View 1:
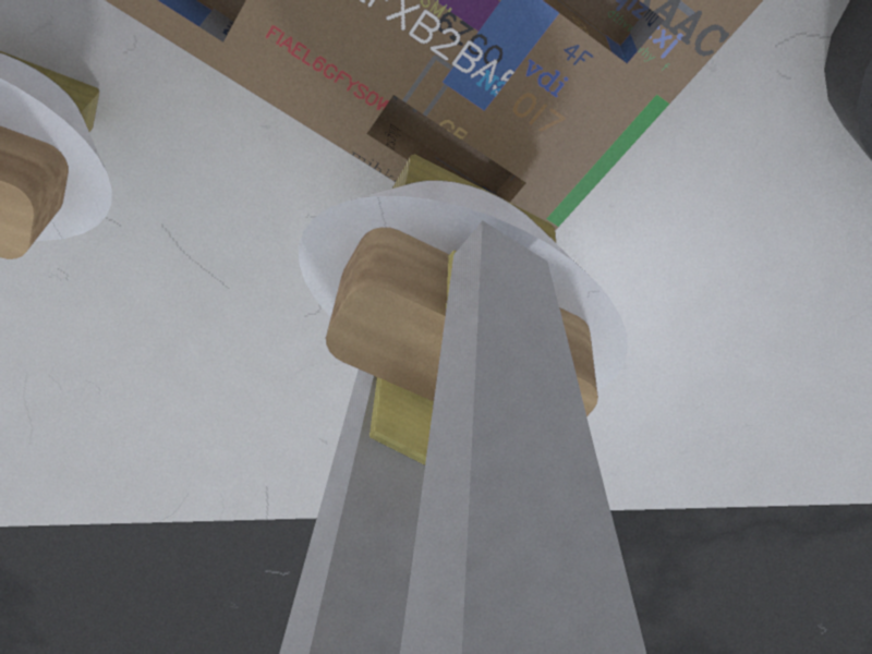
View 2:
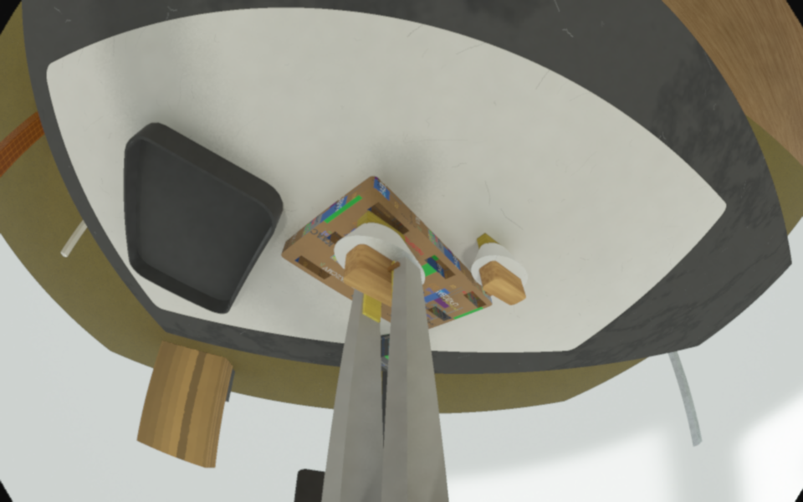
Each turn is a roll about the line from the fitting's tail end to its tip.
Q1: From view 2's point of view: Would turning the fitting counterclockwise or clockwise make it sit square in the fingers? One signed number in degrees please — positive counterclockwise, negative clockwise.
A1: -6
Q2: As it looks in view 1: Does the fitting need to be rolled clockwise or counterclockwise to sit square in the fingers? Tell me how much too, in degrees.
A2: Clockwise, 6°
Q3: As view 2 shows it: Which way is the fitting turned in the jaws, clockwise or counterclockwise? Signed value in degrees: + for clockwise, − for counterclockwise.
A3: -6
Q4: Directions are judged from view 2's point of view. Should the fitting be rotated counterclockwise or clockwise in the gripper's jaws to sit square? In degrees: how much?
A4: Clockwise, 6°
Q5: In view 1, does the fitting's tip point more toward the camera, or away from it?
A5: Away
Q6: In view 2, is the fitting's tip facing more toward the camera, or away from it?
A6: Away
